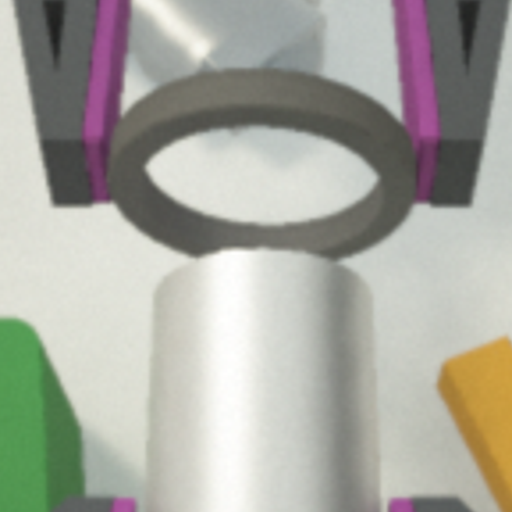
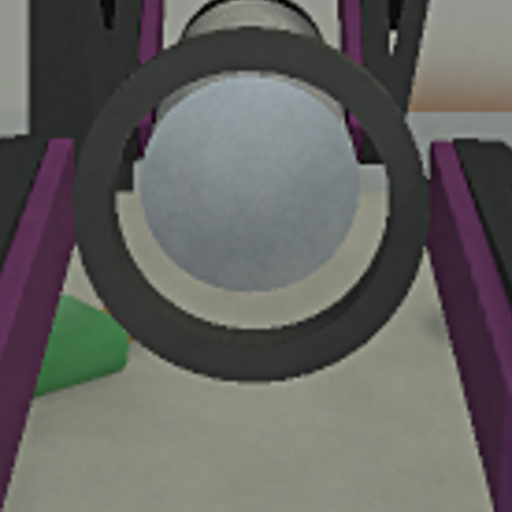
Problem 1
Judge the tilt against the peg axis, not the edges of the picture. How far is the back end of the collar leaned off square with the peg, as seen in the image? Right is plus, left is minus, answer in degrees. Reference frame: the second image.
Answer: -2.4°
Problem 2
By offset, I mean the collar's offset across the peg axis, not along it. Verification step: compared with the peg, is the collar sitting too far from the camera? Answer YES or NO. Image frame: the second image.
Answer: NO
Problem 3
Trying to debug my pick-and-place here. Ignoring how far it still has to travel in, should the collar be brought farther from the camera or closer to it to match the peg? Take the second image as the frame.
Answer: Farther
